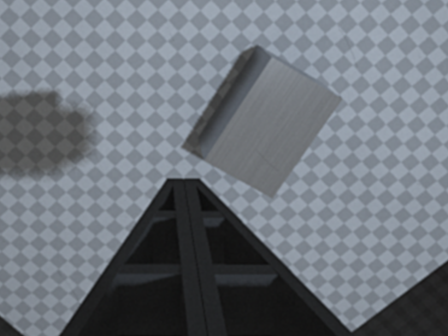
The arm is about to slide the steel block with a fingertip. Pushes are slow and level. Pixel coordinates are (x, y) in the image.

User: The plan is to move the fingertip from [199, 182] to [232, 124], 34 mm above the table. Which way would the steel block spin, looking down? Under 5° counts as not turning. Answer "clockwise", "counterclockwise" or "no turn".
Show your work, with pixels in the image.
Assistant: In the image, it goes mostly up.
The center of mass is at [264, 119]. Projected to the push's height, it's at [270, 127].
The push's line passes left of the center of mass.
Pushing up, left of the center of mass, turns it clockwise.
Answer: clockwise
